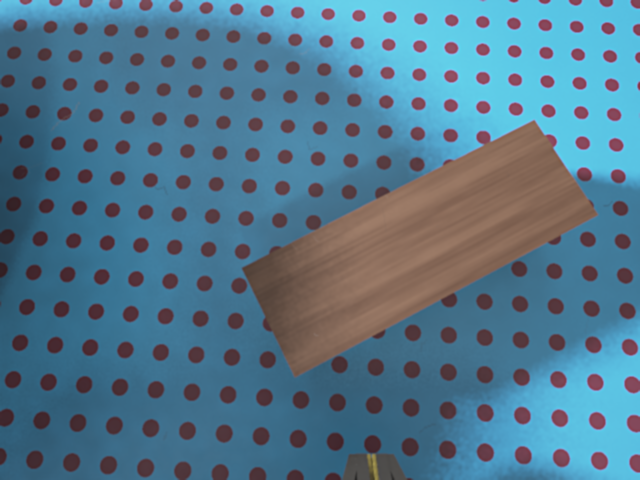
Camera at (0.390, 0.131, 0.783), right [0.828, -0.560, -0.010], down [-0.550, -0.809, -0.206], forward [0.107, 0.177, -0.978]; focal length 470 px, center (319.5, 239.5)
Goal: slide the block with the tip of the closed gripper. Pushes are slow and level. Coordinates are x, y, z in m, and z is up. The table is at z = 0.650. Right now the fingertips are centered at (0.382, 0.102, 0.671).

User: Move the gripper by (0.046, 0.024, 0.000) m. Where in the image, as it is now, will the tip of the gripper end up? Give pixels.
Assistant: (470, 264)

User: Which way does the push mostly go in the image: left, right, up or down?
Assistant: up

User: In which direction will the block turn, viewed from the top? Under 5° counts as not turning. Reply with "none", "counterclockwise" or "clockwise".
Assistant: counterclockwise
